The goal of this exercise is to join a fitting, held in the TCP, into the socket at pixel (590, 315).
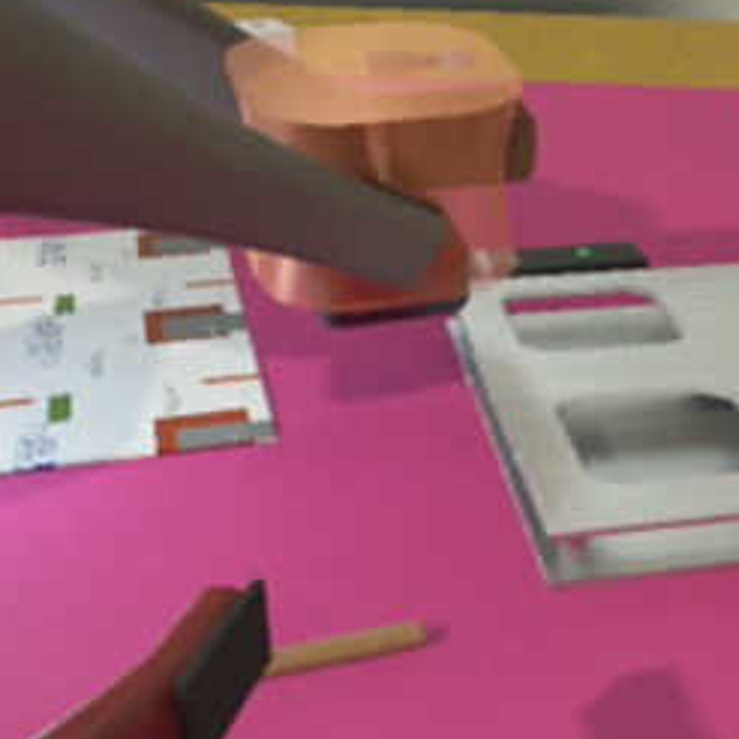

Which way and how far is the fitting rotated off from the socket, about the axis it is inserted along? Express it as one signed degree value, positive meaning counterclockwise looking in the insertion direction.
+6.7°

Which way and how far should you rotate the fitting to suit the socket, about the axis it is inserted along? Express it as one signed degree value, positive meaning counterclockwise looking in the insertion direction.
-6.7°

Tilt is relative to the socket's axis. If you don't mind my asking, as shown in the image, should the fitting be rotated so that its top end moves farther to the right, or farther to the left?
Its top end should move 1.6° farther to the left.

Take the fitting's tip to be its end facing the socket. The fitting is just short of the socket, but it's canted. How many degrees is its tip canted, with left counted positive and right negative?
+1.6°

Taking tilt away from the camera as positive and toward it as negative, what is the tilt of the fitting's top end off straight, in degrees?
-9.6°

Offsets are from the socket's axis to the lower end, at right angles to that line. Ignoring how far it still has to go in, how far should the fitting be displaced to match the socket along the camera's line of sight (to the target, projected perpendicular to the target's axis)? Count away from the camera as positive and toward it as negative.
+12 mm

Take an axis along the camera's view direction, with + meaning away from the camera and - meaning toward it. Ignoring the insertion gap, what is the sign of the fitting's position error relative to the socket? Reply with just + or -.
-

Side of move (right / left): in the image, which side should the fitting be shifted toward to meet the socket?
Right

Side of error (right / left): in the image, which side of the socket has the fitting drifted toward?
Left
